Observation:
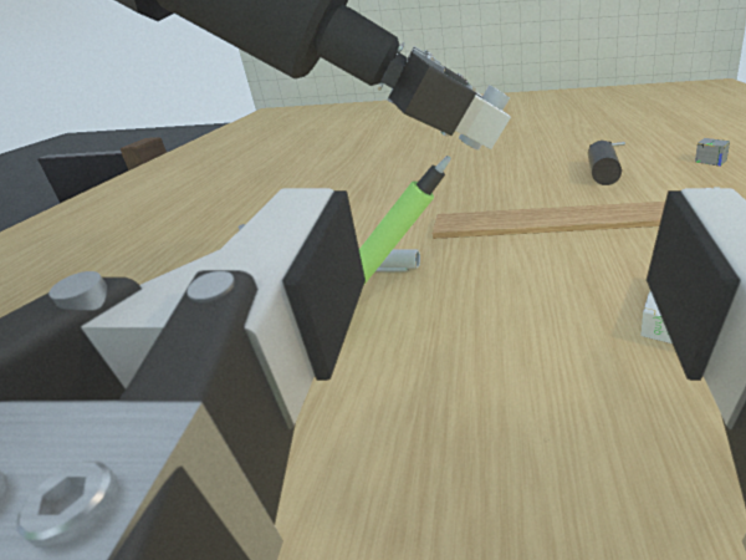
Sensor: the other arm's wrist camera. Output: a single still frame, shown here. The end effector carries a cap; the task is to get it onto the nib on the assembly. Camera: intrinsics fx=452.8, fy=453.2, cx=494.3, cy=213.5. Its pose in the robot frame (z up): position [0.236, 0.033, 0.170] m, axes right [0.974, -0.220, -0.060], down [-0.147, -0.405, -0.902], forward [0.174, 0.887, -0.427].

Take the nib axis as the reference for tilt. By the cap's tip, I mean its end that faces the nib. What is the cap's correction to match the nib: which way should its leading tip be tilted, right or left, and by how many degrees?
Left, 8 degrees
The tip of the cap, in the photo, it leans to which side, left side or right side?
right
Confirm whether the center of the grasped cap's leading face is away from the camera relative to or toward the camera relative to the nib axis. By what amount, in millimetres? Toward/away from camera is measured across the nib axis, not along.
Can't tell exactly from this view: somewhere between 5.0 mm away and 20.0 mm away. I'd look again from closer, or from another side.
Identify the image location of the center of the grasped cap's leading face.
(468, 144)
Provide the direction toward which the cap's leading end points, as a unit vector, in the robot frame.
[-0.59, 0.00, -0.81]
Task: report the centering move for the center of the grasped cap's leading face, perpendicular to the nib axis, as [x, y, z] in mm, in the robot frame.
[-5.0, -7.9, 4.2]
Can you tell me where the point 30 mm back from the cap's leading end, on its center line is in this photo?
(496, 96)
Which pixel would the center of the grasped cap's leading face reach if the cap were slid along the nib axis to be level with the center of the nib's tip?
(456, 158)
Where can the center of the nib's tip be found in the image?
(449, 157)
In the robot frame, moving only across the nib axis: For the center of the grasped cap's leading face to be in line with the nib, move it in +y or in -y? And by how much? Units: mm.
-y, 7.9 mm
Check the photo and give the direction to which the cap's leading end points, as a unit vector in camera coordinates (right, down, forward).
[-0.52, 0.82, 0.24]
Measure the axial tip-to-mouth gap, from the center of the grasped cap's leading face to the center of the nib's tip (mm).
10.9 mm
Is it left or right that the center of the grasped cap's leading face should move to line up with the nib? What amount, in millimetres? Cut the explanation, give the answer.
Left, 3.9 mm
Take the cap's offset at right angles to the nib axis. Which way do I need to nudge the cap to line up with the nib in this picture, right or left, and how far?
Left, 3.9 mm
